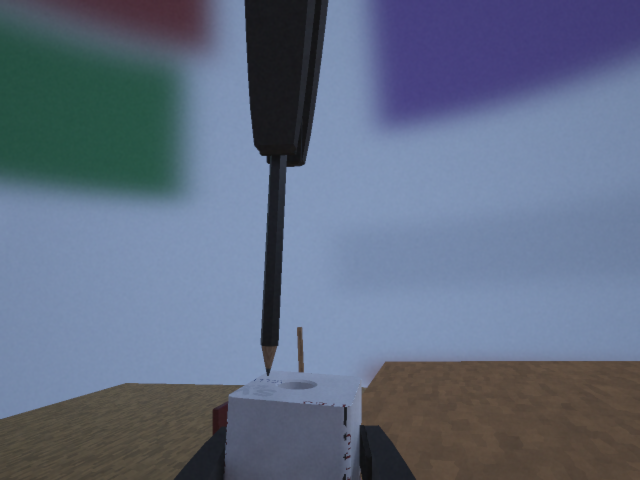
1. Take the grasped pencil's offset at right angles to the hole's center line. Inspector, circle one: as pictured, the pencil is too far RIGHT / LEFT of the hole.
Left
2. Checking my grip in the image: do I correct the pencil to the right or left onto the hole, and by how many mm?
Right, 12 mm
